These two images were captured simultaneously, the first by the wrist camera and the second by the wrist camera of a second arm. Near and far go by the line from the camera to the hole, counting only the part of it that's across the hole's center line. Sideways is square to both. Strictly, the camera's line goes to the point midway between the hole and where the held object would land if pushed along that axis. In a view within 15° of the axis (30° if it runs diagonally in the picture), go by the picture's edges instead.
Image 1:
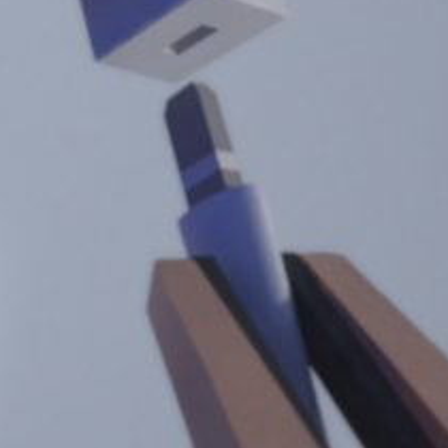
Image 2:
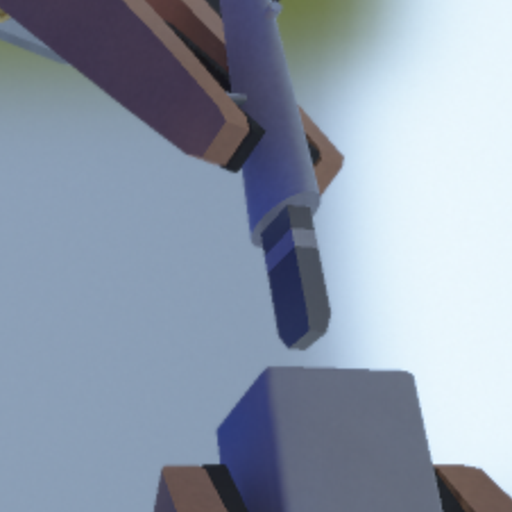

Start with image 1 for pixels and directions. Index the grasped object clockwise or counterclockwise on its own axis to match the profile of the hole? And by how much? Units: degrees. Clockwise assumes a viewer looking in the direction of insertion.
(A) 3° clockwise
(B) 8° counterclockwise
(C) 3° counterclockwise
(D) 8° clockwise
D

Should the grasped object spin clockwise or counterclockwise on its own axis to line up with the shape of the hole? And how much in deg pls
Clockwise, 8°

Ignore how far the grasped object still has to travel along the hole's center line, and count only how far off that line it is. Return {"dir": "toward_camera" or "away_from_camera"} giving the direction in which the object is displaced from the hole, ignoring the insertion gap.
{"dir": "away_from_camera"}

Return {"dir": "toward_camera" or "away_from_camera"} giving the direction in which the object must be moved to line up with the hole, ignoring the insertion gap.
{"dir": "toward_camera"}

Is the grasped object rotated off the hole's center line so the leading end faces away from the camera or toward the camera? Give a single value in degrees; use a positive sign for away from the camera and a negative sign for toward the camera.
+1

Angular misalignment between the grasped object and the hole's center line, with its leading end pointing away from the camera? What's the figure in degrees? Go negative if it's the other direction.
+1

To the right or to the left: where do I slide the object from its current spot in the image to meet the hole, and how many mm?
To the right, 1.9 mm

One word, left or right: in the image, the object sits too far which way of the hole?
left

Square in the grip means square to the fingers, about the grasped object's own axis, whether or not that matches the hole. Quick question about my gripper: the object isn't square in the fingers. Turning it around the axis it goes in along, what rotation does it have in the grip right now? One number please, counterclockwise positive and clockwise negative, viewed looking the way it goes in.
-21°

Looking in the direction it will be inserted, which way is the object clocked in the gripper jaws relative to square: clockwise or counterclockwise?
Clockwise
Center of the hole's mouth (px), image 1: (189, 40)
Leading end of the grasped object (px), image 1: (185, 91)
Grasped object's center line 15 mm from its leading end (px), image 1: (223, 224)
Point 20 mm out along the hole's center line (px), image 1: (244, 216)
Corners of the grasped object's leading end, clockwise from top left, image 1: (166, 99), (191, 80), (204, 83), (179, 101)
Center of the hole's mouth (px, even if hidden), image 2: (308, 400)
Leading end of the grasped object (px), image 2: (307, 340)
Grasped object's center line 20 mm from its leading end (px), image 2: (273, 161)
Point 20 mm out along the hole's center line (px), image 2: (278, 215)
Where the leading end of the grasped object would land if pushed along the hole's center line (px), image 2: (315, 391)
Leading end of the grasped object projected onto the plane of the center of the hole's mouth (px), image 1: (173, 50)

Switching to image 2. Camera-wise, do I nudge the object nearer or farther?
farther
